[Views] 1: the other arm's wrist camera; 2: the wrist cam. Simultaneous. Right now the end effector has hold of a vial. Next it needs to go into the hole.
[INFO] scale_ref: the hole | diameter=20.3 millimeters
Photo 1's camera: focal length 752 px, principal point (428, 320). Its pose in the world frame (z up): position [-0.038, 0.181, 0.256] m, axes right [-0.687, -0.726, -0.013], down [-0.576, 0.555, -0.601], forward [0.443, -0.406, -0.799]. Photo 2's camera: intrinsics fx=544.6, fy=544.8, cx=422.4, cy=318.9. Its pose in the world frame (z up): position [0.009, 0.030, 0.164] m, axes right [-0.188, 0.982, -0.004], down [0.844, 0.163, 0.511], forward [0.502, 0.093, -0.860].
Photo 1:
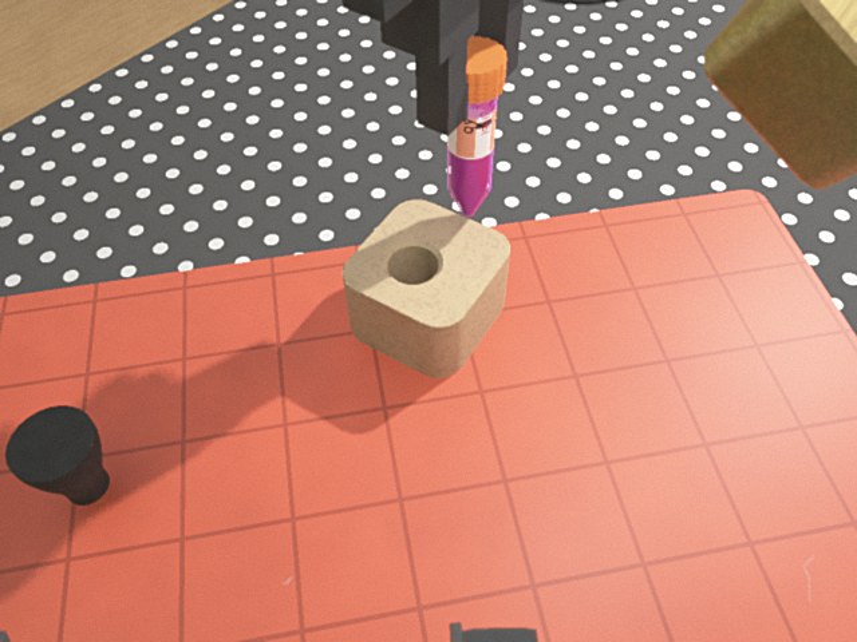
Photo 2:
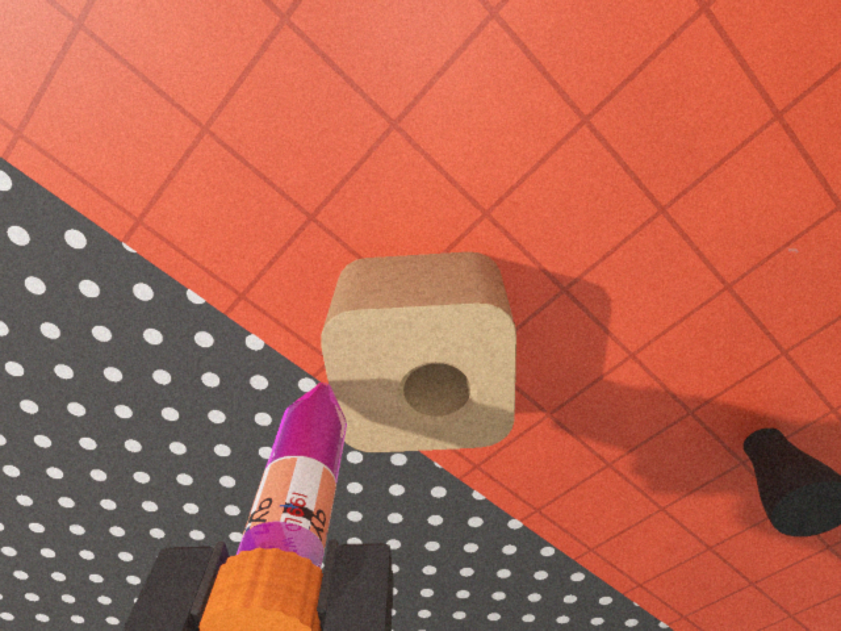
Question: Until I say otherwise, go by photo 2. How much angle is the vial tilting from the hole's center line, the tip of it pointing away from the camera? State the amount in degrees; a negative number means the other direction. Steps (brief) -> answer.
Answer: Tip at (324, 388)
50 mm back along its center line: (287, 530)
If it were straight, that would be at (287, 530)
The difference has a component of 0.0 px farther from the camera
At about 3.03 px/mm, that's 0.0 / 3.03 = 0.0 mm
Its rear end leans asin(0.0 / 50) = 0° that way
=> 0
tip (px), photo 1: (467, 213)
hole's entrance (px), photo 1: (413, 262)
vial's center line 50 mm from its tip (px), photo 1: (471, 113)
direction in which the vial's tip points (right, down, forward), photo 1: [0.01, 0.60, 0.80]
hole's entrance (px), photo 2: (437, 394)
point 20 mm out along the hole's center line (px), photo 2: (438, 441)
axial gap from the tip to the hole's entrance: 1.2 mm
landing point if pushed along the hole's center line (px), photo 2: (324, 385)
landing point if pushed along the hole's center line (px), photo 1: (467, 215)
